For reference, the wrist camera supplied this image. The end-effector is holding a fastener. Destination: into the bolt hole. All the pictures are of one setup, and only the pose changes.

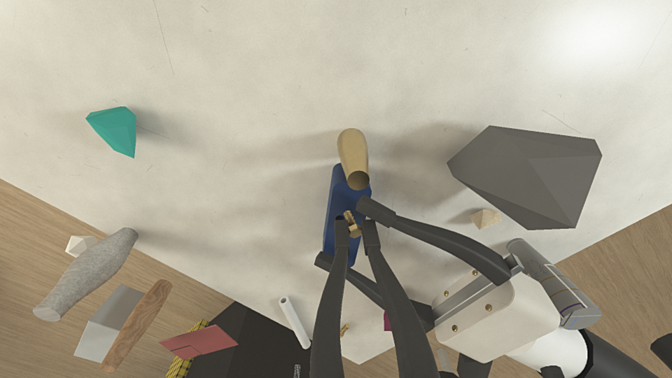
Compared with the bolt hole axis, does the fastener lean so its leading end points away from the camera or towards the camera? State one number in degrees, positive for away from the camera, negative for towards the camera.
-8
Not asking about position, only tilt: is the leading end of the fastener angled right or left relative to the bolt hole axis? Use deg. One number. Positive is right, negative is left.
-13
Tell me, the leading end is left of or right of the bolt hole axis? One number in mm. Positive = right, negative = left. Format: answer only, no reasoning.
5.9
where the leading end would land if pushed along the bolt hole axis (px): x=347, y=212
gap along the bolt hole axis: 0.9 mm

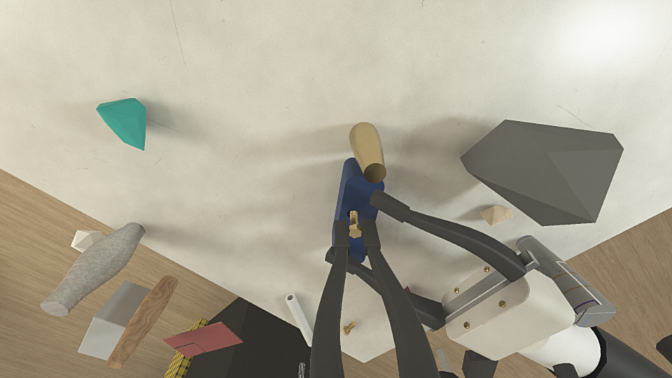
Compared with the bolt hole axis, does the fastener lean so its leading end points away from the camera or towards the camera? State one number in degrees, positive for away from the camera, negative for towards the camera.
-4
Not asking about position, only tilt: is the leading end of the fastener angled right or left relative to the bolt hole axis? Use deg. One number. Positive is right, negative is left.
1
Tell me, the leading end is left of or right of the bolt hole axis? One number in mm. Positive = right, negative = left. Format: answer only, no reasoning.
1.6
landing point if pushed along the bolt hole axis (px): x=353, y=213
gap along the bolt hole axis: 0.4 mm

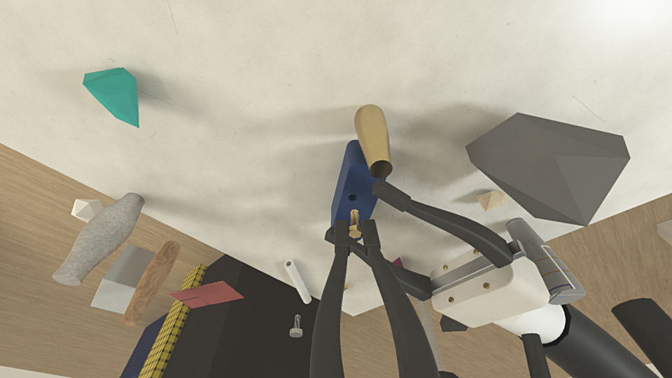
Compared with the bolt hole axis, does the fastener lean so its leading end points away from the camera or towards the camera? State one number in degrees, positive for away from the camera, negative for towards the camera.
0
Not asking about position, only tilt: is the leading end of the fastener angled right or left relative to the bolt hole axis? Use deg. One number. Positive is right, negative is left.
2
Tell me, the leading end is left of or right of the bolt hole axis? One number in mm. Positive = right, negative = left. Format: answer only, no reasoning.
0.6
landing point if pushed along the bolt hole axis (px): x=353, y=202
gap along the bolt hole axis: 10.1 mm

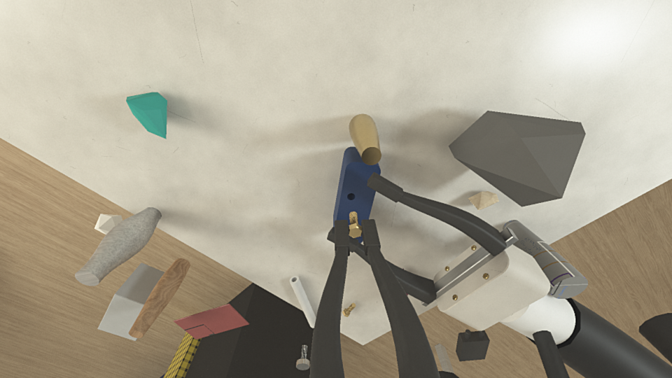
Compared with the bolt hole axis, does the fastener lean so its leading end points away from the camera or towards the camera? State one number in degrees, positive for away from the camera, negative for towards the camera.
0
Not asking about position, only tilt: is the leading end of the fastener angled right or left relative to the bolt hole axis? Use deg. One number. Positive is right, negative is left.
0
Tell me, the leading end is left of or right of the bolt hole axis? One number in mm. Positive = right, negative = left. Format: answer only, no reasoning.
0.0
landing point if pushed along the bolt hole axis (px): x=351, y=196
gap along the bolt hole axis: 25.4 mm

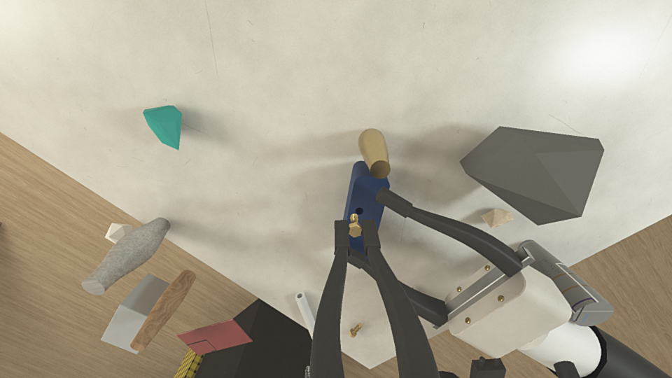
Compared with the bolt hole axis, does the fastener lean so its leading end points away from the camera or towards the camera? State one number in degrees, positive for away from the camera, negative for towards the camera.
5
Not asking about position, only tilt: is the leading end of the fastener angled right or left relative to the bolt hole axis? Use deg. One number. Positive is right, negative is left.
0
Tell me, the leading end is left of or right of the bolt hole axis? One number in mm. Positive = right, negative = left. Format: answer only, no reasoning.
-4.4
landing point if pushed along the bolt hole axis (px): x=353, y=205
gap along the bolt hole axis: 17.1 mm

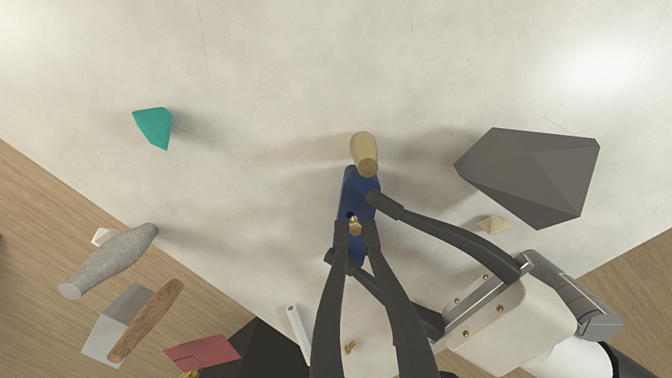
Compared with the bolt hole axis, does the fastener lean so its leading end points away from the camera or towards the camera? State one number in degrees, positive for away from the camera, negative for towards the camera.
10
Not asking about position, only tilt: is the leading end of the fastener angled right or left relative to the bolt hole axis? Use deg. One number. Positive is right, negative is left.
-1
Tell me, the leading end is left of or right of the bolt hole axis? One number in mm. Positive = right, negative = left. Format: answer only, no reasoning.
3.2
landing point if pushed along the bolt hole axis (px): x=353, y=213
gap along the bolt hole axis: 9.6 mm

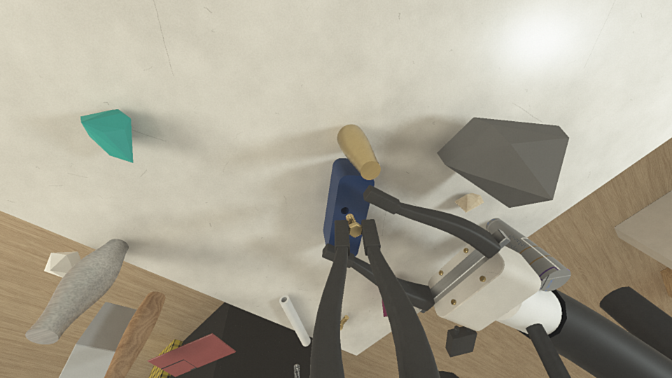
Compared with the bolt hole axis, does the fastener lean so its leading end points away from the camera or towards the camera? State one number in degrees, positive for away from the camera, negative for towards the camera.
8
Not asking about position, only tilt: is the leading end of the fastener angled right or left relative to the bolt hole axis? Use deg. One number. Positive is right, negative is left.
-2
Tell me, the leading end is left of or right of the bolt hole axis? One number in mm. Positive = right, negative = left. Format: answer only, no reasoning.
2.0
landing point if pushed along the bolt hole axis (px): x=346, y=207
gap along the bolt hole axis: 12.9 mm

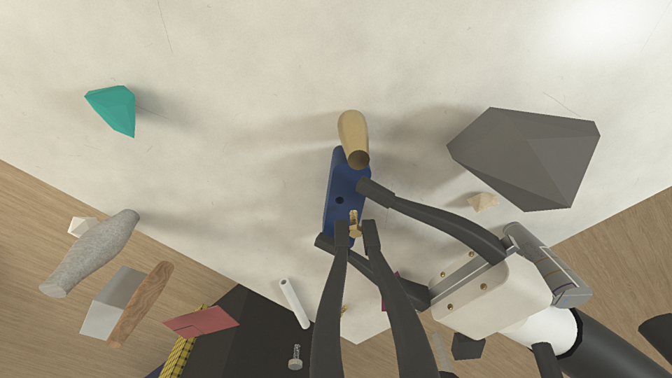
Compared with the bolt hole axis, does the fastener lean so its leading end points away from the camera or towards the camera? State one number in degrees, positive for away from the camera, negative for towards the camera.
-5
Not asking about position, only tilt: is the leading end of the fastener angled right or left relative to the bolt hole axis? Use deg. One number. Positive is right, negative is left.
1
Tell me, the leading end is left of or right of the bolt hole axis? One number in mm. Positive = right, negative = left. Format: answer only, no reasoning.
9.9
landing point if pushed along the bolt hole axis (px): x=352, y=204
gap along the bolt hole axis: 9.9 mm
